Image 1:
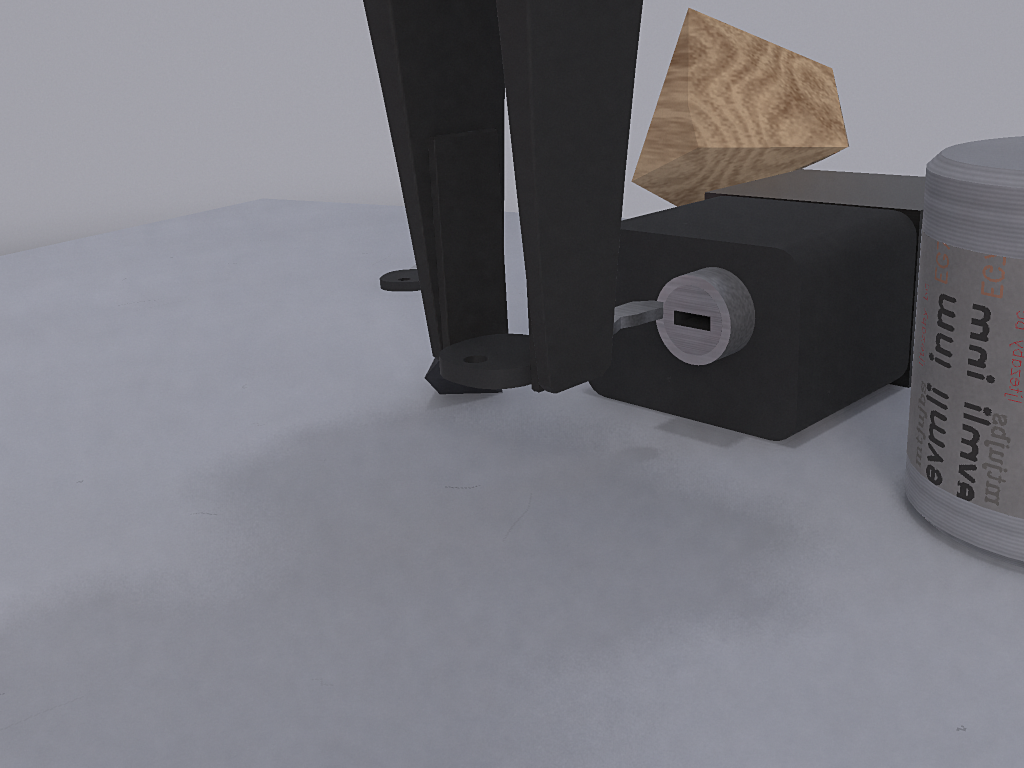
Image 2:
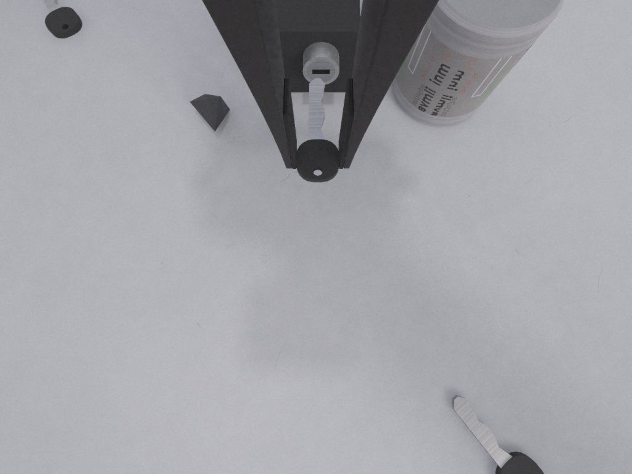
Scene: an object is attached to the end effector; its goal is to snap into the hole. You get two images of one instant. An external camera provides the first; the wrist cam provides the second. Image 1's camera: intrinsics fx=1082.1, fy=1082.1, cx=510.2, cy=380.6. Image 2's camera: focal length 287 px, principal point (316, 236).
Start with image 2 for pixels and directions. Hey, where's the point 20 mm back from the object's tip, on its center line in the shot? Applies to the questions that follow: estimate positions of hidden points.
(317, 118)

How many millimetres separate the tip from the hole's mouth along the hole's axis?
8 mm

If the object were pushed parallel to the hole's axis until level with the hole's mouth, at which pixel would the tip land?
(317, 64)

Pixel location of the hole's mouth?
(321, 71)

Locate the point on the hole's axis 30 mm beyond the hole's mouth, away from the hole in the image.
(321, 127)

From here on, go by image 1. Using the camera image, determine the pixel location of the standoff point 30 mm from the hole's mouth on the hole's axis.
(586, 359)

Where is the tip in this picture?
(658, 306)

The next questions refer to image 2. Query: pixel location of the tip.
(317, 79)

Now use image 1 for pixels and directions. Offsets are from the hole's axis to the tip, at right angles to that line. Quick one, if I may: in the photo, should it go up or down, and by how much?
Down, 5 mm

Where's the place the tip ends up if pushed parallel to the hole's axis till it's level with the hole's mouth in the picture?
(684, 297)

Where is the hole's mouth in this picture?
(692, 320)
